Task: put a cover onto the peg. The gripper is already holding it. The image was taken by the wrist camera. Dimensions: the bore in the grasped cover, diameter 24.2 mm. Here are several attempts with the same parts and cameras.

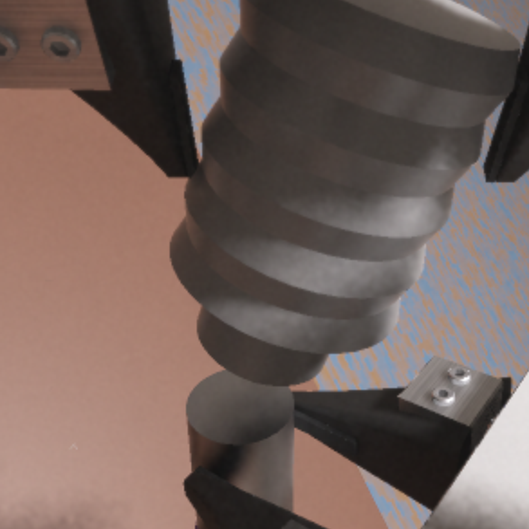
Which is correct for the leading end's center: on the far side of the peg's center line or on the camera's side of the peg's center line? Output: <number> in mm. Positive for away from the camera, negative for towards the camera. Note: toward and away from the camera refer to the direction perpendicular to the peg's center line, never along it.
4
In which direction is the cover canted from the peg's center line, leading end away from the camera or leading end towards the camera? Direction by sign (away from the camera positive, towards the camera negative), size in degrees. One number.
2
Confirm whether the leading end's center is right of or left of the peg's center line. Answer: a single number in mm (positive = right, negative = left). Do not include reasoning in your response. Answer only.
5
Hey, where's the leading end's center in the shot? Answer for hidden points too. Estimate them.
[262, 338]
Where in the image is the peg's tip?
[240, 403]
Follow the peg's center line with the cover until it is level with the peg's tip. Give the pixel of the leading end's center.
[263, 388]

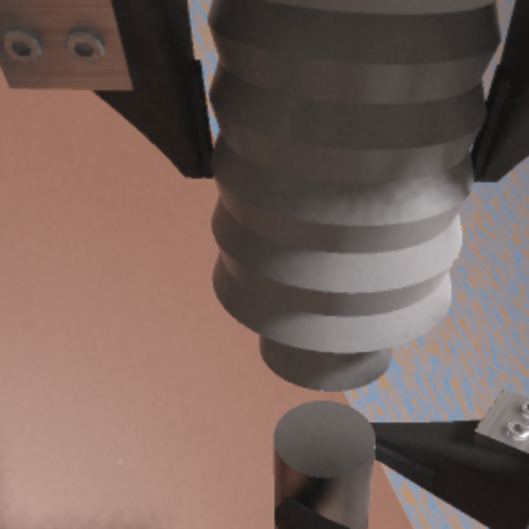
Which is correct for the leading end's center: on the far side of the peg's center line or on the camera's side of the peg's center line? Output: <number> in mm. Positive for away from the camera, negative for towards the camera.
2
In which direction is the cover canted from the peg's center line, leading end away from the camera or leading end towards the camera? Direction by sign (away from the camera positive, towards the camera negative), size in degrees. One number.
0
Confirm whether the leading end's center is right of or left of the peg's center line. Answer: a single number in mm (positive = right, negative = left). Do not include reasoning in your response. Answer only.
0
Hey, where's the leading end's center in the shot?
[326, 346]
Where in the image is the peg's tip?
[324, 436]
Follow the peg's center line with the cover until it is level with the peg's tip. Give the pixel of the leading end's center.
[322, 430]

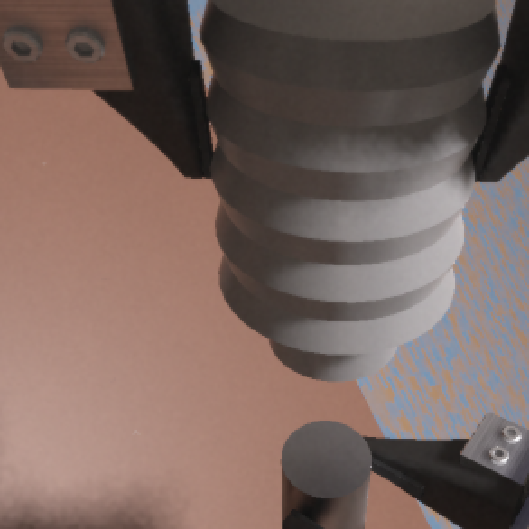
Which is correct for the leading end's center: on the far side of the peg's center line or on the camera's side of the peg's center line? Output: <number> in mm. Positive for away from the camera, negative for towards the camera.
0
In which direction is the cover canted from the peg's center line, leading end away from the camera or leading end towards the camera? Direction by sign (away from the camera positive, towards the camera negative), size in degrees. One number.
0
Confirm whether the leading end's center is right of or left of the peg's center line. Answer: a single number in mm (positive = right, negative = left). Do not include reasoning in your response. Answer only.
0
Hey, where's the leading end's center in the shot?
[333, 332]
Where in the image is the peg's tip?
[326, 457]
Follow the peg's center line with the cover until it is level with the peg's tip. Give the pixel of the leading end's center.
[326, 457]

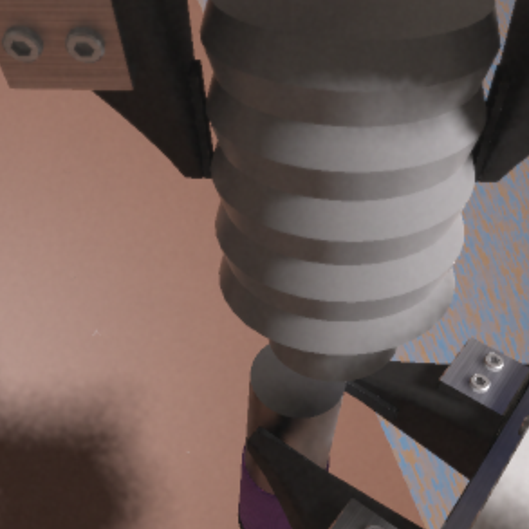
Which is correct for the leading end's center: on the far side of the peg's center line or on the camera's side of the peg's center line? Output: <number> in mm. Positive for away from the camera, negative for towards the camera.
-2
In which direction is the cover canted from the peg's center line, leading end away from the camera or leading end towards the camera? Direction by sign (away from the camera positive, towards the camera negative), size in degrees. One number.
-7
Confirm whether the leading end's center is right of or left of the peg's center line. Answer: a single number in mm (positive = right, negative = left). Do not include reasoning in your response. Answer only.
6
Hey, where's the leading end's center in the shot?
[333, 332]
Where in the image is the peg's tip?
[298, 375]
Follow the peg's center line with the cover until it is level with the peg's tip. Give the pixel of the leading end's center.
[322, 386]

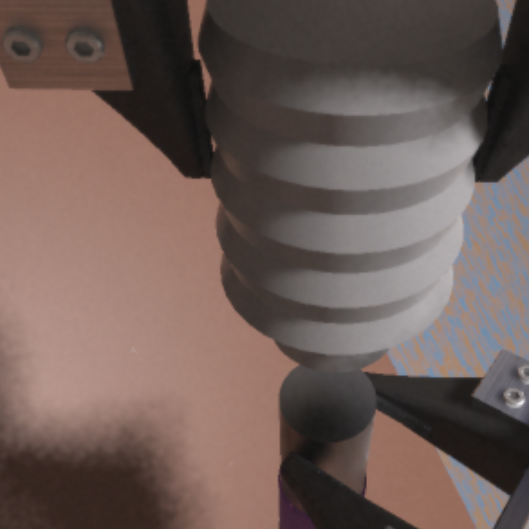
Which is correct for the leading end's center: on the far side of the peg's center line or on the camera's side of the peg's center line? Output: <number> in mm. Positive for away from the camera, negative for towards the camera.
6
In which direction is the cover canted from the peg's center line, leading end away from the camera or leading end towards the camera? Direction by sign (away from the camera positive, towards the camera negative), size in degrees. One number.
-3
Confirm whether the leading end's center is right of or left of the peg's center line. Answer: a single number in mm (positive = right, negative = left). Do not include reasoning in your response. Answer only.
0
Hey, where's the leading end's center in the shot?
[333, 321]
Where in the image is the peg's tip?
[327, 398]
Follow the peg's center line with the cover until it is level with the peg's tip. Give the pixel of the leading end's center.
[329, 377]

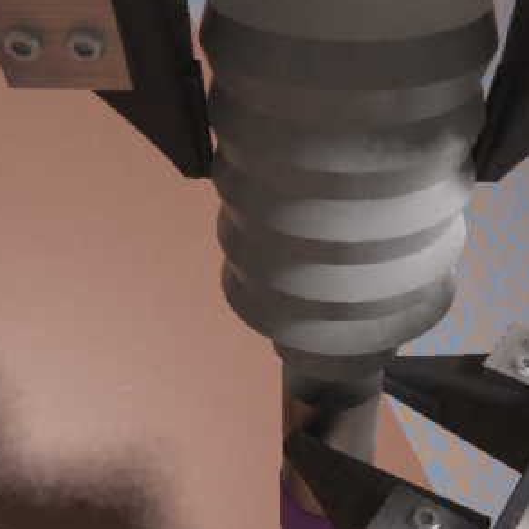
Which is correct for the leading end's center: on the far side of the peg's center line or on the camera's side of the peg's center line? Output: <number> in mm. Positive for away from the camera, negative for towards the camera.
0
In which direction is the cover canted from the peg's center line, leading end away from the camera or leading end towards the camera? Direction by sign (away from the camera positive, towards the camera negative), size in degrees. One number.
0
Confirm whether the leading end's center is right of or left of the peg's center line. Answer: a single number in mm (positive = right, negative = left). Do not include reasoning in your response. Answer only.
0
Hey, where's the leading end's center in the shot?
[335, 332]
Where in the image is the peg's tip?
[332, 370]
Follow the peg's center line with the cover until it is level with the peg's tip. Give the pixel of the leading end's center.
[333, 370]
